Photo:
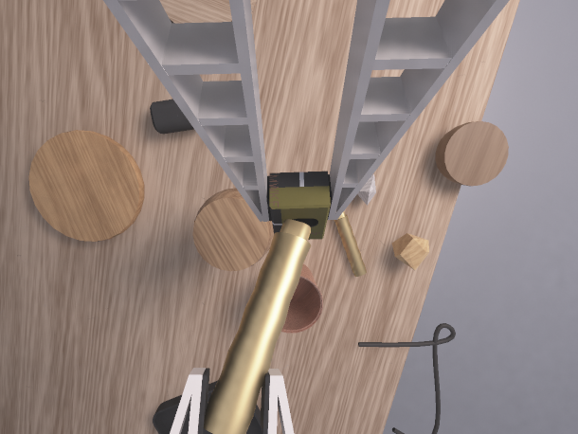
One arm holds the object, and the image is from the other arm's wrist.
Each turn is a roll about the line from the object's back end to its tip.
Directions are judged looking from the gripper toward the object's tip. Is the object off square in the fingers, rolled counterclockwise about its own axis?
yes

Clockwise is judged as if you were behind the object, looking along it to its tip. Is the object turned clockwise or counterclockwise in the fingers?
counterclockwise

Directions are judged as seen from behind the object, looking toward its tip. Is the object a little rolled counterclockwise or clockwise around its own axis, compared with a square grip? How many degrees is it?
14 deg counterclockwise

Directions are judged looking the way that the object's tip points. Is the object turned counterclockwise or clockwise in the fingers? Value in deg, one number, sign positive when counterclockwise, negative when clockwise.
14
